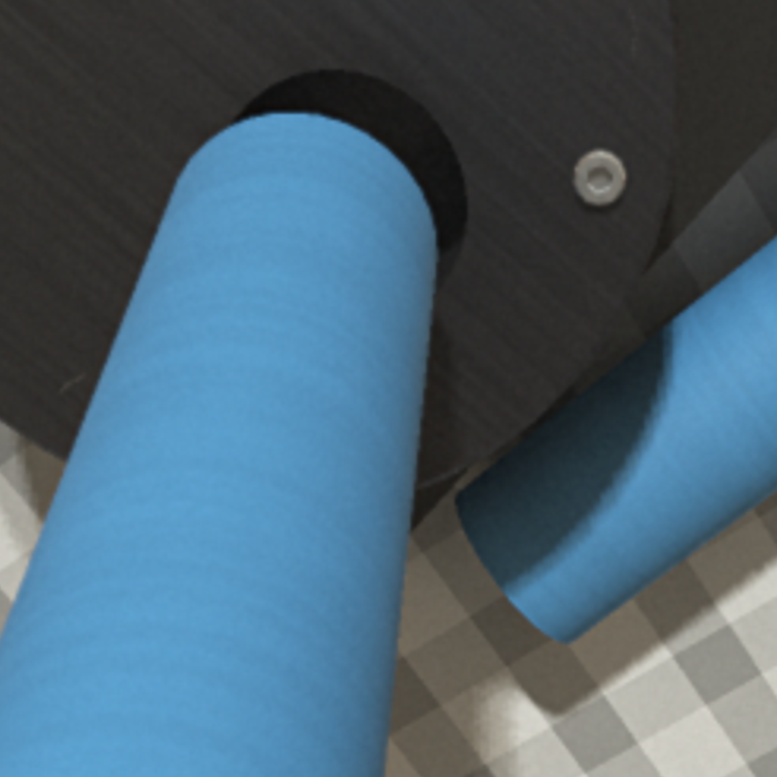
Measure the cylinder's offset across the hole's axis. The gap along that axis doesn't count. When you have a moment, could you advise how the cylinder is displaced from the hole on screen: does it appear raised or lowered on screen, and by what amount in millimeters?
Lowered, 0.6 mm
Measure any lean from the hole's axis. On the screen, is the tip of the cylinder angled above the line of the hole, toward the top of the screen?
Yes
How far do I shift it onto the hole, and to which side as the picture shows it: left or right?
1.8 mm to the right
